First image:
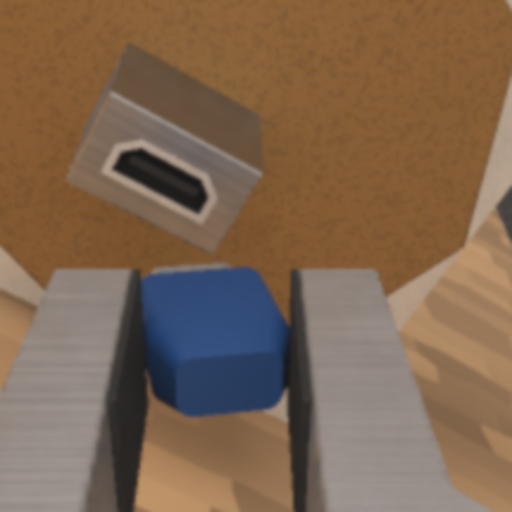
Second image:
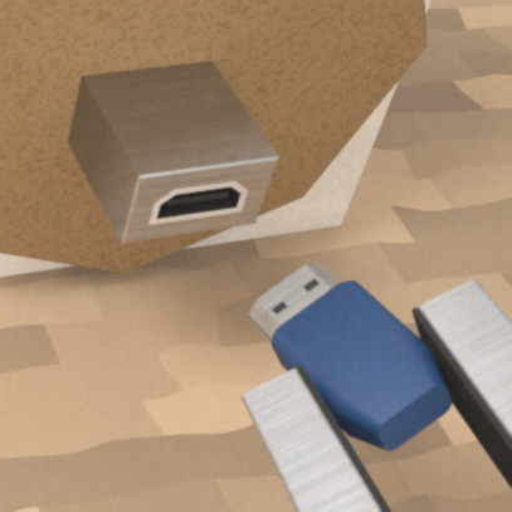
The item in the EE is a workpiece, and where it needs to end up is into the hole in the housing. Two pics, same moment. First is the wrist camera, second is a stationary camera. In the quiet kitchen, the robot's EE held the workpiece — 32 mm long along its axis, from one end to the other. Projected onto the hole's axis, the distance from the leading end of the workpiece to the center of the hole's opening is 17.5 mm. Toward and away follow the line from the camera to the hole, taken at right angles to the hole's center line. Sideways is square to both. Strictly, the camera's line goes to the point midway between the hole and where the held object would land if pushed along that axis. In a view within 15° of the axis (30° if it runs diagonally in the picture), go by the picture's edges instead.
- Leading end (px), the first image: (191, 279)
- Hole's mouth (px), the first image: (163, 178)
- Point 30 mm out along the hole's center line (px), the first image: (147, 272)
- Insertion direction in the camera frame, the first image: [0.00, -0.54, 0.84]
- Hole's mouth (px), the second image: (200, 201)
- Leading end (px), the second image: (283, 289)
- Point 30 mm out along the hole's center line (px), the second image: (282, 337)
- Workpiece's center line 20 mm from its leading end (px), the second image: (361, 365)
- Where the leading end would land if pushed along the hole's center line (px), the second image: (236, 214)
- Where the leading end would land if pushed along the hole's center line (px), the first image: (196, 225)
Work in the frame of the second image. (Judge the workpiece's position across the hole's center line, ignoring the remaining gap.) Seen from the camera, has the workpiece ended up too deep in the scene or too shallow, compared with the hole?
Too deep
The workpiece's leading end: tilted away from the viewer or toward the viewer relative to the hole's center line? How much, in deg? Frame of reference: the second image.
6° away
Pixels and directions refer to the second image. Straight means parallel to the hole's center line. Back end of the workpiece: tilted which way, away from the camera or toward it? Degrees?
Toward the camera, 6°
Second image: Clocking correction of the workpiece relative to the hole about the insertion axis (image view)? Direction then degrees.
CW 30 deg
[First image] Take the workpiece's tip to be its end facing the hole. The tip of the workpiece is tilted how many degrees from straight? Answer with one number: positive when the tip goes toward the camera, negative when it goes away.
-8°
